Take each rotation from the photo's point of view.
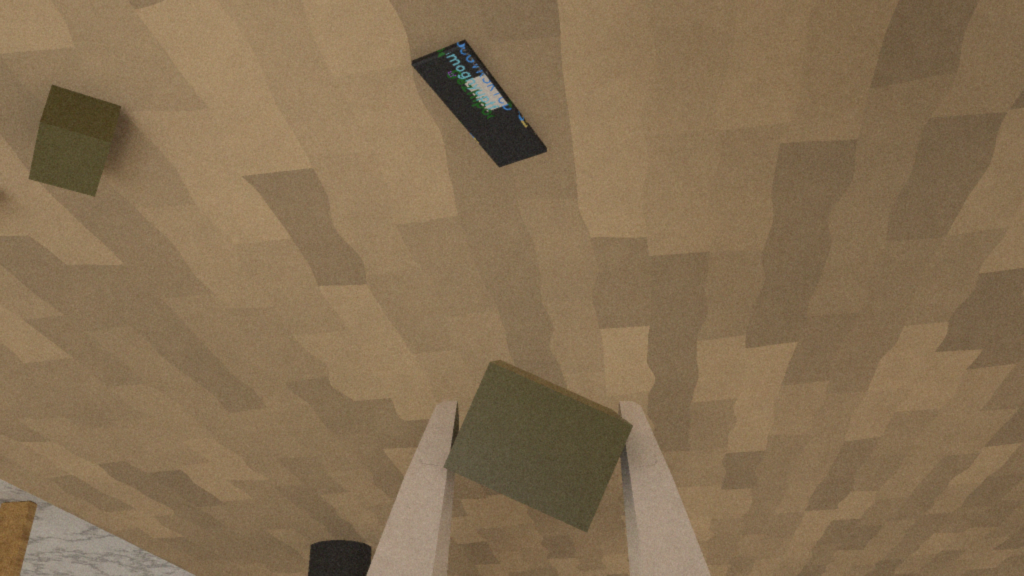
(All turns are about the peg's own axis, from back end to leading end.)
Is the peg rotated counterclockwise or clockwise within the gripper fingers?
Clockwise
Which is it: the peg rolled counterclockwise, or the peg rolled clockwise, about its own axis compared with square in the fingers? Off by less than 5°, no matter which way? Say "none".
Clockwise
